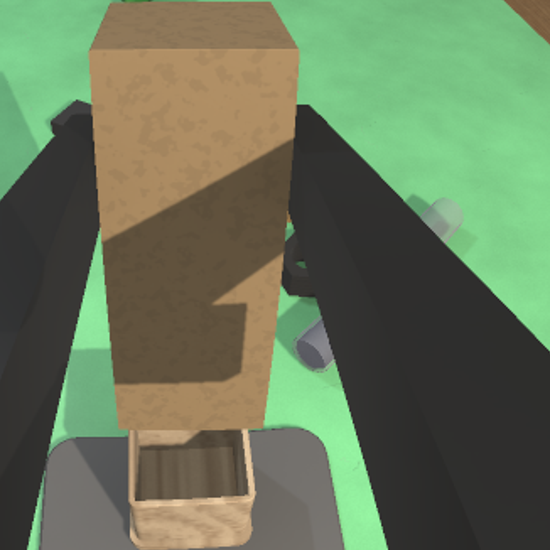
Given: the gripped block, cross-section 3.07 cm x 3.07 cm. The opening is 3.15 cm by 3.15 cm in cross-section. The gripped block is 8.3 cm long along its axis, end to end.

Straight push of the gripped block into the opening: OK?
Not yet. Swing the gripped block's top 12° toward the camera, pivoting on its leading end. Roll it 3° counterclockwise, as seen from its top. Move the gripped block 3 mm away from the camera. Then guide it straight in.
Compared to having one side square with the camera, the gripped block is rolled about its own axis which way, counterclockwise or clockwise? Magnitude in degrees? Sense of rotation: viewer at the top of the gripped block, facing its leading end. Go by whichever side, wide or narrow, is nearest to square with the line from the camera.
1° counterclockwise
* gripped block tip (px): (190, 380)
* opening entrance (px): (189, 449)
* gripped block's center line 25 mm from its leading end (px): (191, 297)
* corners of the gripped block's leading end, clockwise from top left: (127, 335), (251, 334), (263, 429), (118, 430)
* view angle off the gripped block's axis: 43°
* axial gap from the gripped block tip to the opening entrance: 45 mm
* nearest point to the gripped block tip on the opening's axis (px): (190, 370)
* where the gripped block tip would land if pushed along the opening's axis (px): (189, 458)
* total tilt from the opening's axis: 12°
